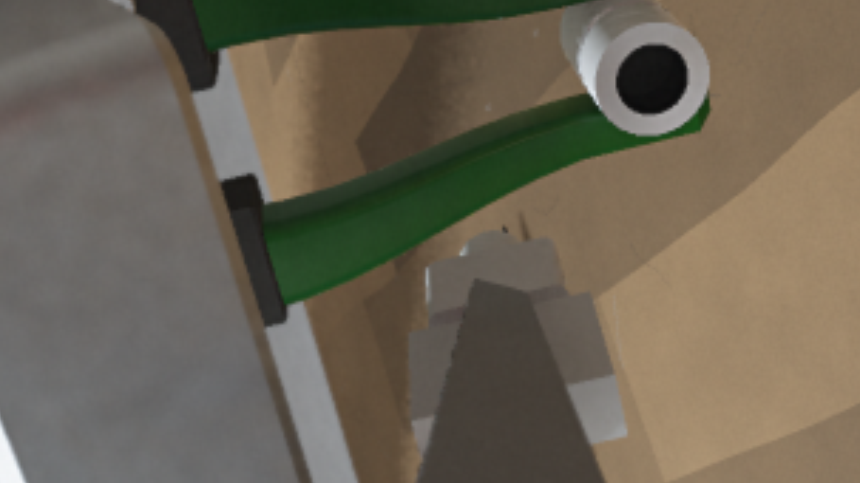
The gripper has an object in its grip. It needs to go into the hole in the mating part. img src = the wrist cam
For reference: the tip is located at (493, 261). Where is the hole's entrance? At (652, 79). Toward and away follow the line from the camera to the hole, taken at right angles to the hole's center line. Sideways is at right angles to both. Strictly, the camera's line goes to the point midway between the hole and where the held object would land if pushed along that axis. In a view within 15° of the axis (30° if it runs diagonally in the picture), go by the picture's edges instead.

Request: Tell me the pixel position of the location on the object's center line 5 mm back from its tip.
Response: (496, 278)

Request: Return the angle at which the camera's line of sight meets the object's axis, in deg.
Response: 23.5°

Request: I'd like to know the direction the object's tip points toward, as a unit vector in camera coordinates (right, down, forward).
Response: [-0.11, -0.36, 0.93]

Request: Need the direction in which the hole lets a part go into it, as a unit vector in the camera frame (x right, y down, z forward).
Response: [-0.19, -0.37, 0.91]

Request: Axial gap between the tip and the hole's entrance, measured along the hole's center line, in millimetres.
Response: 4 mm

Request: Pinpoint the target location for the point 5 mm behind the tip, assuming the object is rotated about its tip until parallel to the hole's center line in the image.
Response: (499, 278)

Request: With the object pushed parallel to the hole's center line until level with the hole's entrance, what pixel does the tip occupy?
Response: (488, 249)

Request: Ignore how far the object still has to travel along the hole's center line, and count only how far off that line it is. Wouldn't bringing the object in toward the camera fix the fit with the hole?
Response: Yes

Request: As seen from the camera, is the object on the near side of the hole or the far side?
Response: far

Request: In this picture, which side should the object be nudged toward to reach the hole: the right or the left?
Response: It should be nudged toward the right.

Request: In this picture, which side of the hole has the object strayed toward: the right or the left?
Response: It has strayed toward the left.

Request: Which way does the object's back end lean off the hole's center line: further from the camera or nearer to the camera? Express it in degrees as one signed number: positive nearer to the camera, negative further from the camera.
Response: +3.1

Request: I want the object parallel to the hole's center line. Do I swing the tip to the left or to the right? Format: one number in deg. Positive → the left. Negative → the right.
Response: +3.6

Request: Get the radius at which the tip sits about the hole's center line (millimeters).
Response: 29 mm
